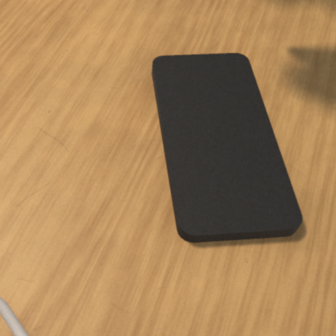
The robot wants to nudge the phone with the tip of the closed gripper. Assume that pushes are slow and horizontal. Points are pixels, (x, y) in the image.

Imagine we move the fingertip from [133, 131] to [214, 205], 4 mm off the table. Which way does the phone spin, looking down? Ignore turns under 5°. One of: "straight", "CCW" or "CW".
CCW
